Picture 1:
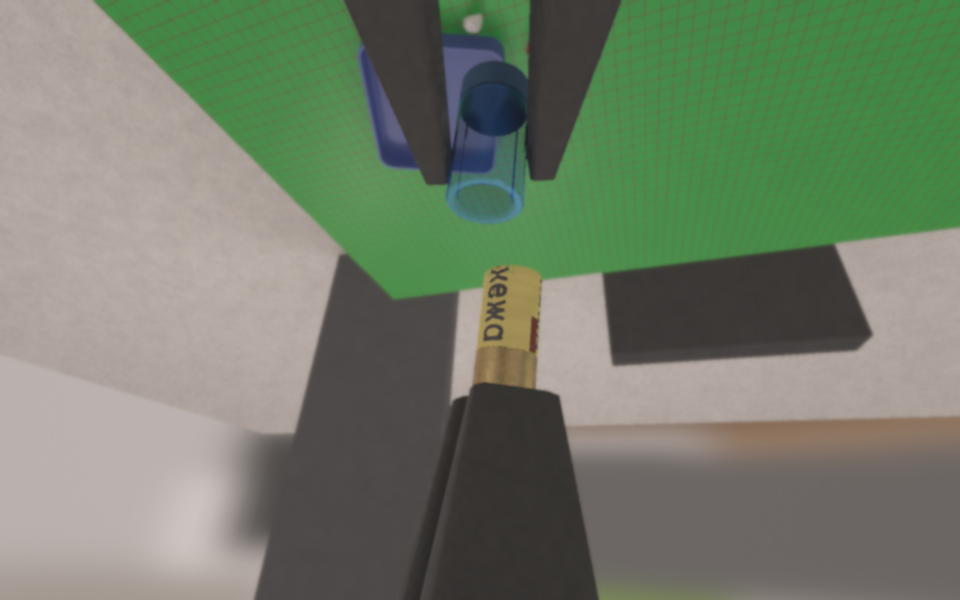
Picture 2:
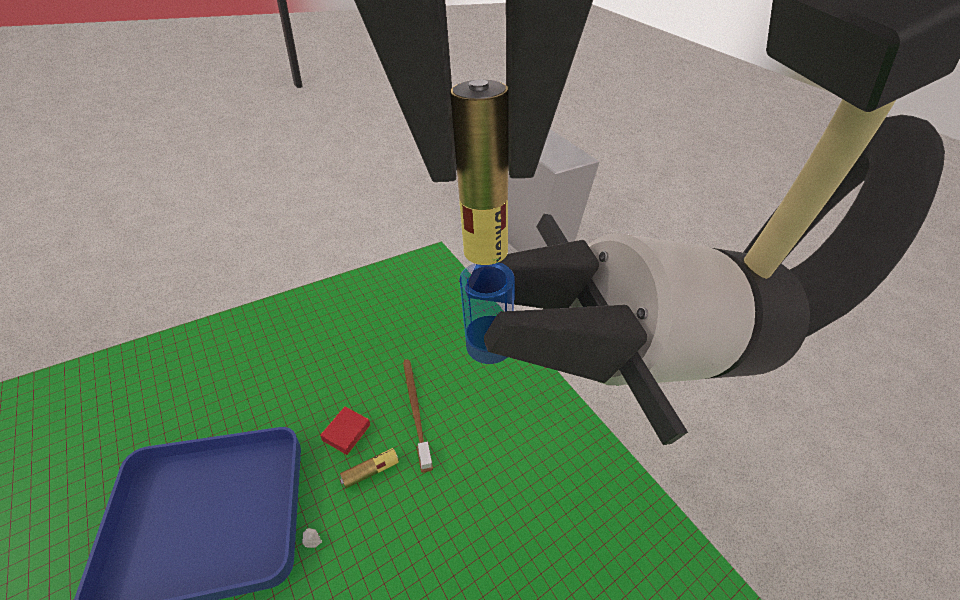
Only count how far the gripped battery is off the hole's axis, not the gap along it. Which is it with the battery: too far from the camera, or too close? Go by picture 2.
Too close to the camera, 9.2 mm.
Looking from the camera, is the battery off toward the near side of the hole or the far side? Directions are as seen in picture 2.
Near side
